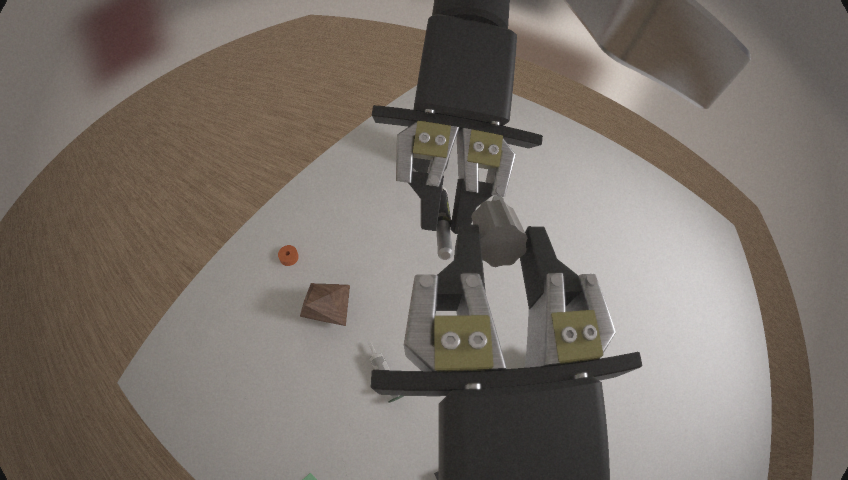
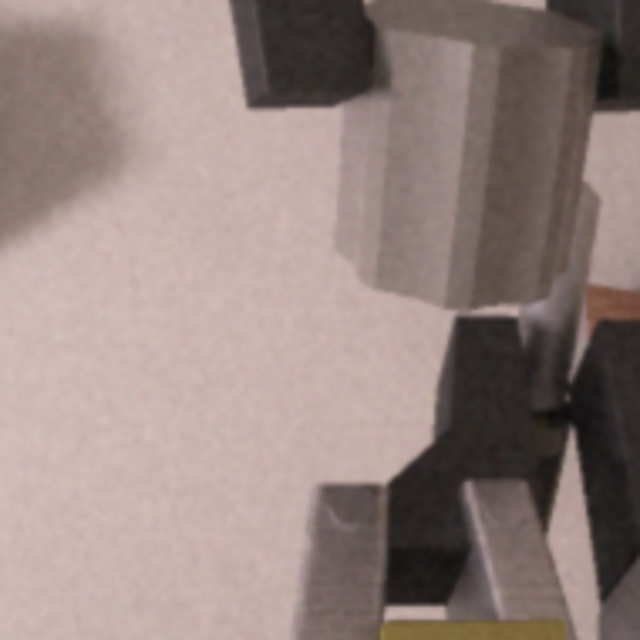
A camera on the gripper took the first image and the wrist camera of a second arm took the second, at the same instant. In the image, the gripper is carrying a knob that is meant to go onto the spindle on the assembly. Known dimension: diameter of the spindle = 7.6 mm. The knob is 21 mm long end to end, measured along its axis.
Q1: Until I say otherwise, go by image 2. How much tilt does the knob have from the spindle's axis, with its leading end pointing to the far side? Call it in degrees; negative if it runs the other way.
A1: 0
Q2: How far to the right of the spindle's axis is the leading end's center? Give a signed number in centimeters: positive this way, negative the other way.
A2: -1.1
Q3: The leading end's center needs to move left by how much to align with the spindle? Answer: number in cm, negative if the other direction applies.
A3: -1.1
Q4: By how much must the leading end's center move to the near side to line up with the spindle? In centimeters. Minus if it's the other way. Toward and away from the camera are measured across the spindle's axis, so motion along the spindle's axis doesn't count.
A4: -2.8
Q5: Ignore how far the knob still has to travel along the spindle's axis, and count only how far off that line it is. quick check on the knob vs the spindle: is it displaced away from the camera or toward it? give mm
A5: toward the camera, 28 mm
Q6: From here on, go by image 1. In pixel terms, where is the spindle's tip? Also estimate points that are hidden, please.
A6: (445, 255)
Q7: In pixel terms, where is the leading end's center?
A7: (493, 219)
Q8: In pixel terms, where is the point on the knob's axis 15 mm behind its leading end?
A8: (499, 238)
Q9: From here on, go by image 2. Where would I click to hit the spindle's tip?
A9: (570, 183)
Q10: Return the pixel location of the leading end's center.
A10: (451, 258)
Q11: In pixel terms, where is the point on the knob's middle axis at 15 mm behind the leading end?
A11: (469, 93)
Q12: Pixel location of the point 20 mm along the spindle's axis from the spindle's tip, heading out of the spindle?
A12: (592, 9)
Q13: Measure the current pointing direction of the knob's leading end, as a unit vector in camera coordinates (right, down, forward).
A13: [-0.03, 0.85, 0.53]
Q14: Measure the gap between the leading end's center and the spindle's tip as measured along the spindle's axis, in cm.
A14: 0.1
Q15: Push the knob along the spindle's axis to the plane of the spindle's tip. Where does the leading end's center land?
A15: (449, 270)
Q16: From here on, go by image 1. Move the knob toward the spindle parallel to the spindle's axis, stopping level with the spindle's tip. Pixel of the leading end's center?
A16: (492, 218)
